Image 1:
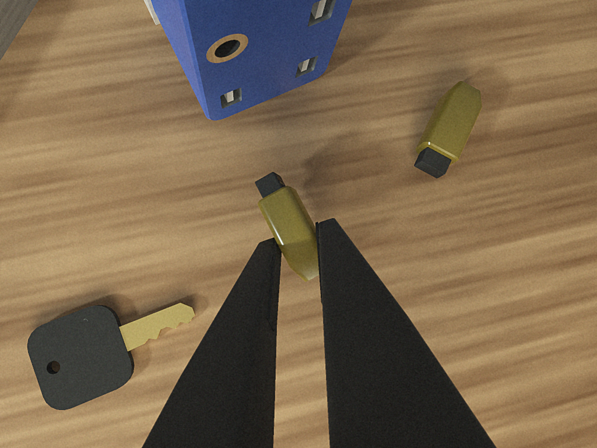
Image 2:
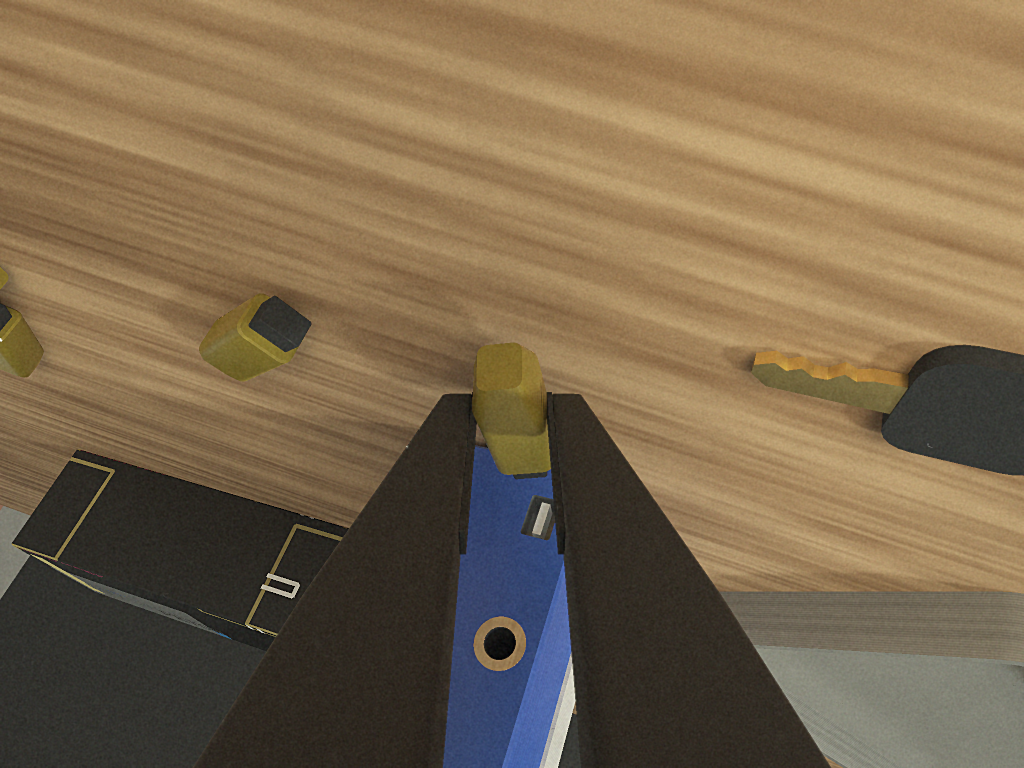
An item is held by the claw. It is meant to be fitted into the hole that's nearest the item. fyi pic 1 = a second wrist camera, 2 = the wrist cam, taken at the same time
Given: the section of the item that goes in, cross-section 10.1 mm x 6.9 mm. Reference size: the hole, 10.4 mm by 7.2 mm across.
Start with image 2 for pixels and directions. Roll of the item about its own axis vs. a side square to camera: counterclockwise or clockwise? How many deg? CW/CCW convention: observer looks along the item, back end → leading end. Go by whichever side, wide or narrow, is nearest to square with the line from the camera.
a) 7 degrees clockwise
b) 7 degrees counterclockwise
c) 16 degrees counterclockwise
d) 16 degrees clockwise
d

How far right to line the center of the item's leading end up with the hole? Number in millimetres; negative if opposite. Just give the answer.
-1

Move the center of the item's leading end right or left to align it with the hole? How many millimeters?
Left, 1 mm

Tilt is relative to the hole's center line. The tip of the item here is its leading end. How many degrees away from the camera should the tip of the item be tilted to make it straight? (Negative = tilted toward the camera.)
-2°

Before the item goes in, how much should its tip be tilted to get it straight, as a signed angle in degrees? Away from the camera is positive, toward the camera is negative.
-2°

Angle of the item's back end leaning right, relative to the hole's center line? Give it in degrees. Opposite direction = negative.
-2

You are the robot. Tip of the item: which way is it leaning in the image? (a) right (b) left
a

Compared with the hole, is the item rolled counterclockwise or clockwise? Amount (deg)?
Counterclockwise, 18 degrees

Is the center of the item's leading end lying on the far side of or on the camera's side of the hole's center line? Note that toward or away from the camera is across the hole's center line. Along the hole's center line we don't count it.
Far side
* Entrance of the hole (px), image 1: (231, 98)
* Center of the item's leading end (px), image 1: (267, 178)
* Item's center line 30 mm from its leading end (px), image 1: (311, 262)
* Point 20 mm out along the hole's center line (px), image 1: (258, 153)
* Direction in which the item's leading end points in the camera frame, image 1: [-0.46, -0.88, 0.11]
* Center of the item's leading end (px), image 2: (530, 456)
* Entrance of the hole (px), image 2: (540, 517)
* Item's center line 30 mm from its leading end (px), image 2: (504, 380)
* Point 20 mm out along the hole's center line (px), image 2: (530, 479)
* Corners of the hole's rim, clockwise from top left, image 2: (532, 494), (561, 501), (549, 541), (519, 533)
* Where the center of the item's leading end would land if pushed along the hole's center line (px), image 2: (545, 513)
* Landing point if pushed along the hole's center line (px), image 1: (229, 100)

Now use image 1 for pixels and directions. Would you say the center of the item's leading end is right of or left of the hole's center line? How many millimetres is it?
Left, 1 mm
